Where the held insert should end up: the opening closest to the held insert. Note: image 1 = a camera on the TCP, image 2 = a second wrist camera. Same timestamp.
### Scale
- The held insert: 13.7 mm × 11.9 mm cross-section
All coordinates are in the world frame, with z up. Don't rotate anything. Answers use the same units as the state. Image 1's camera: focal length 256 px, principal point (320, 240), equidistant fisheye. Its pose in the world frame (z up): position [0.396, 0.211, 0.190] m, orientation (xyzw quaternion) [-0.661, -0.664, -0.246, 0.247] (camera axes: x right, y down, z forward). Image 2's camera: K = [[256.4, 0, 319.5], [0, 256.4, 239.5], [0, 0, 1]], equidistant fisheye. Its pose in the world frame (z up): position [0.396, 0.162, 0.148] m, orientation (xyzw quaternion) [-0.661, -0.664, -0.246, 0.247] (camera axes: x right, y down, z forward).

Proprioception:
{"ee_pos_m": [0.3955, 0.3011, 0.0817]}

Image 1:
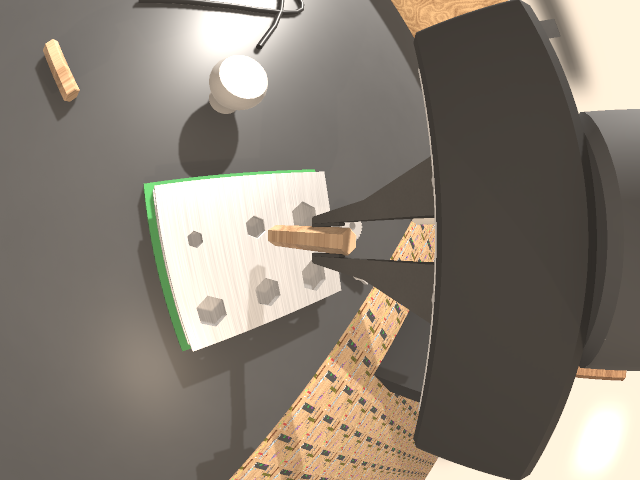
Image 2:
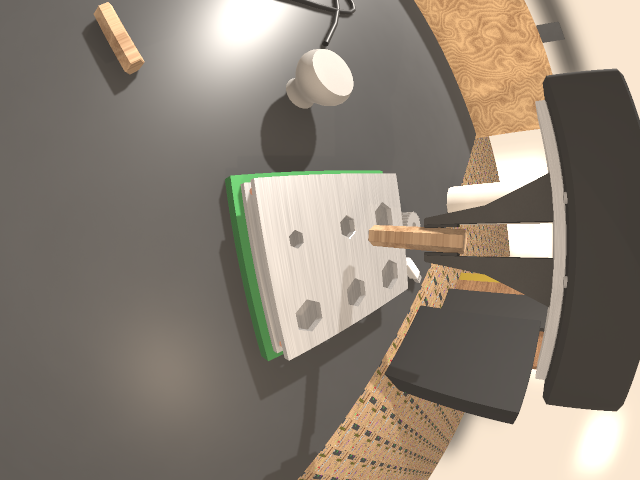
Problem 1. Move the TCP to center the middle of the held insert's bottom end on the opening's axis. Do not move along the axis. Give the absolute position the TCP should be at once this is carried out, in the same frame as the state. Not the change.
[0.3895, 0.2956, 0.0817]
